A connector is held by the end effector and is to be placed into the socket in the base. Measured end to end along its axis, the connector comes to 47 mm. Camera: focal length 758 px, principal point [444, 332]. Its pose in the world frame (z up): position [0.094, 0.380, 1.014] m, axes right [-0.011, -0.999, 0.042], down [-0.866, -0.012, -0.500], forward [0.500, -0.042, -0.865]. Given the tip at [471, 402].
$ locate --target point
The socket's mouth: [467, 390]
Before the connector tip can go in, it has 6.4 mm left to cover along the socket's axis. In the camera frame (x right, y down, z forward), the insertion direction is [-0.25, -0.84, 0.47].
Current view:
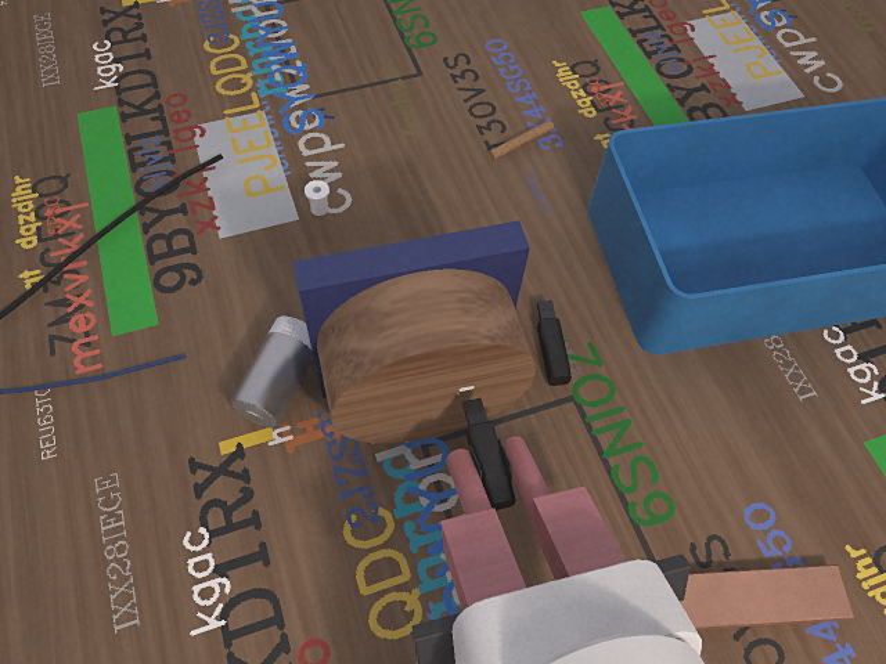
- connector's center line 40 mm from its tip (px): [497, 489]
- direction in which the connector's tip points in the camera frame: [-0.25, -0.84, 0.47]
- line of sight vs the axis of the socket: 66°
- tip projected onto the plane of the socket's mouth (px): [467, 389]
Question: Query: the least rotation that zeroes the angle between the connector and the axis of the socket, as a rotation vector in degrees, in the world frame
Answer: [0, 0, 0]
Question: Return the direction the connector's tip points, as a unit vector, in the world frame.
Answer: [0.97, 0.24, 0.00]
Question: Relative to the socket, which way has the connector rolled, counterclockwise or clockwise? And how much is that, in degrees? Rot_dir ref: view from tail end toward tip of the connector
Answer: Hard to tell from this view: somewhere between 31° clockwise and 5° counterclockwise. A closer look or another angle would help.
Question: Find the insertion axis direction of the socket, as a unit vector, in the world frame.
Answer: [0.97, 0.24, 0.00]
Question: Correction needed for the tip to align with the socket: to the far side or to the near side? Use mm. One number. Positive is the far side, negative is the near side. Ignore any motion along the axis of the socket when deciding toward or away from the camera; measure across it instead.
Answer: 0.9
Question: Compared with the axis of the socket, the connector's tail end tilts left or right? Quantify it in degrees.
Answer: 0°
